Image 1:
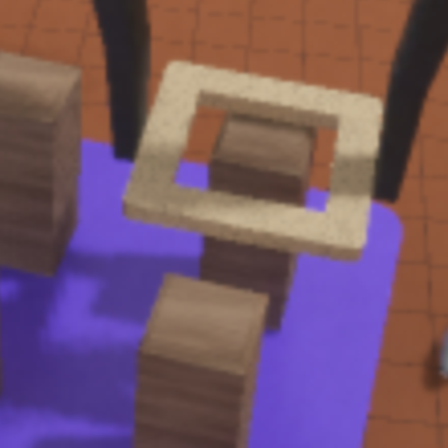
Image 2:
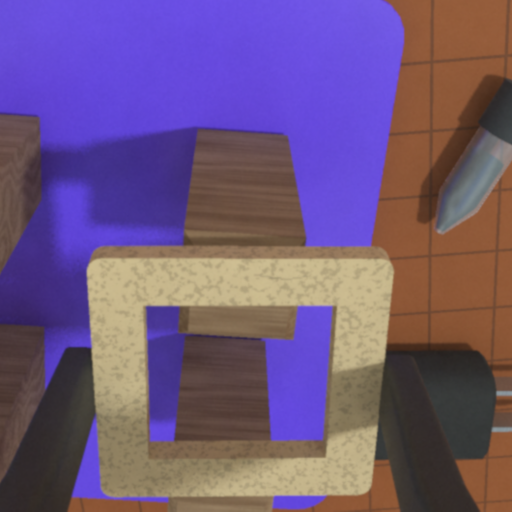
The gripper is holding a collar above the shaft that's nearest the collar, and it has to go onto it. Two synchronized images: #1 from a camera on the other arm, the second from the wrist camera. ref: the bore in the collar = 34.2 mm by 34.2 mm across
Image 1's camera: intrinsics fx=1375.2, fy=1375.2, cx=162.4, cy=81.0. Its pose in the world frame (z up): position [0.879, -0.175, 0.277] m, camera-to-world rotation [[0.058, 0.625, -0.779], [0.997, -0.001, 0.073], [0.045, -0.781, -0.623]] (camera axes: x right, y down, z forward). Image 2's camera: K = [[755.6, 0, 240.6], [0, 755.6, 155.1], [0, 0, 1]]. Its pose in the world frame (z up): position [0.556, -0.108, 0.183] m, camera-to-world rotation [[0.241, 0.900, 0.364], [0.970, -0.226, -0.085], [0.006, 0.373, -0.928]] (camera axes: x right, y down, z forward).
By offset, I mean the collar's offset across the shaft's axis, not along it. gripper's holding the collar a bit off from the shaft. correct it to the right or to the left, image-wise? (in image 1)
to the right
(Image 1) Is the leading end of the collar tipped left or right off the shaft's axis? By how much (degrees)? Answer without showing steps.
Left, 1°
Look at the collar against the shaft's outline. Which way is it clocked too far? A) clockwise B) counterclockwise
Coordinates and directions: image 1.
B
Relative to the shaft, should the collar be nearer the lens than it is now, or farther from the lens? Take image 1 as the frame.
Farther
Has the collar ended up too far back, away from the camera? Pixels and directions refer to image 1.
No
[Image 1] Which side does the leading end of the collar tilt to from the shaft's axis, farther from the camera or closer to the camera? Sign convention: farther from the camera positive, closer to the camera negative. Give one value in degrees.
-1
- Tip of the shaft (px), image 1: [266, 131]
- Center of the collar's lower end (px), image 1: [257, 163]
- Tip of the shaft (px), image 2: [240, 292]
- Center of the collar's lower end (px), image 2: [238, 369]
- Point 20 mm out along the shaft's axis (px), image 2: [241, 359]
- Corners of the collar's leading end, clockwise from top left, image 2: [90, 245], [389, 245], [365, 476], [104, 478]
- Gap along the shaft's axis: 2.7 mm
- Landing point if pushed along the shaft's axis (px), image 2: [238, 360]
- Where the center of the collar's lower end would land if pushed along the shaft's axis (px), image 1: [256, 172]
